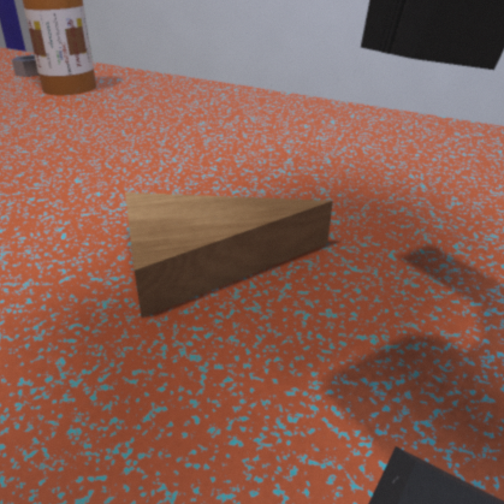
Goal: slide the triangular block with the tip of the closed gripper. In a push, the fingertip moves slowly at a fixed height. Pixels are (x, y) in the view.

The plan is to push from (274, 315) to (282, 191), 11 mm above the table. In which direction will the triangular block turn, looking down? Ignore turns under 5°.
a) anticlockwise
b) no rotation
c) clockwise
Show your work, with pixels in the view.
In the view, it goes mostly up.
The center of mass is at (201, 239).
The push's line passes right of the center of mass.
Pushing up, right of the center of mass, turns it counterclockwise.
Answer: a
